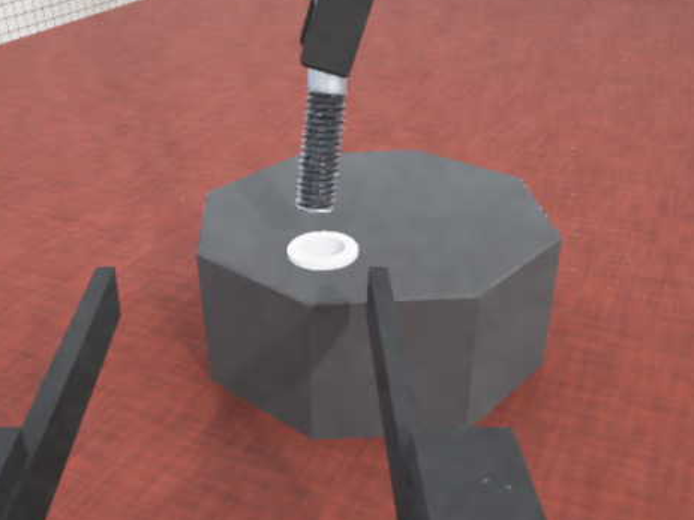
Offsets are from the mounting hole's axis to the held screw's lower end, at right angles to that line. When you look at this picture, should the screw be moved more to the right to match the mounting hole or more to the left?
right
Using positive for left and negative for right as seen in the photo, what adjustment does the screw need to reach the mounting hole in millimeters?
-1.7 mm
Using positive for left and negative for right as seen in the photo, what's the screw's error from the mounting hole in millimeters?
+1.7 mm
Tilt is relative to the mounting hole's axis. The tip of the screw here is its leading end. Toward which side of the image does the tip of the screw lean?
Left
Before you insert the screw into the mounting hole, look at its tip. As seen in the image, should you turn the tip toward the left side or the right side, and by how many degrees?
The right side, 7 degrees
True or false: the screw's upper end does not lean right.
false
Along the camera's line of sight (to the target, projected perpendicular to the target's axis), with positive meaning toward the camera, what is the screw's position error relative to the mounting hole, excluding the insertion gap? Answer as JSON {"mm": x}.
{"mm": -2.5}
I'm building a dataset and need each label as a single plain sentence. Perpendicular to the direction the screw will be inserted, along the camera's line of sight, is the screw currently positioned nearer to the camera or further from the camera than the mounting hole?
It is positioned further from the camera.
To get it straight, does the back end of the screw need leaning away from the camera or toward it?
Toward the camera
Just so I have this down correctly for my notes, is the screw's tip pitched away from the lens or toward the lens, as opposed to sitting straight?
Toward
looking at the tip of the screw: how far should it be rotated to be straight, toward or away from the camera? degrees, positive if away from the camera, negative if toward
+11°
